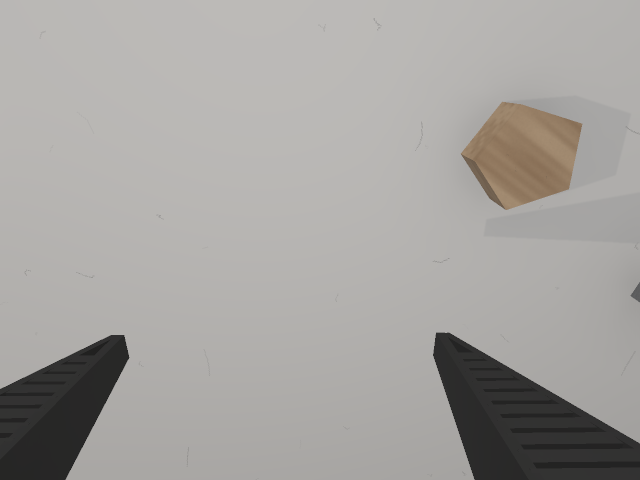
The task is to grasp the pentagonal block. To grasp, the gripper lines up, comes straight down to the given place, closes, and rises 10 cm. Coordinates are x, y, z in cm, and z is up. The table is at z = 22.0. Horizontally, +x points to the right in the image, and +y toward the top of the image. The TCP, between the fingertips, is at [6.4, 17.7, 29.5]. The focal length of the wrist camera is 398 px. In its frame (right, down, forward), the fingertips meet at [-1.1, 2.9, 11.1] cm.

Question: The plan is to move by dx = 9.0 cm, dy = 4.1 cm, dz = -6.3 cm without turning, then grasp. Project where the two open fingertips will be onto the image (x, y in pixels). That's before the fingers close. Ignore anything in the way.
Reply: [411, 156] and [630, 155]

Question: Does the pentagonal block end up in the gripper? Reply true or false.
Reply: true
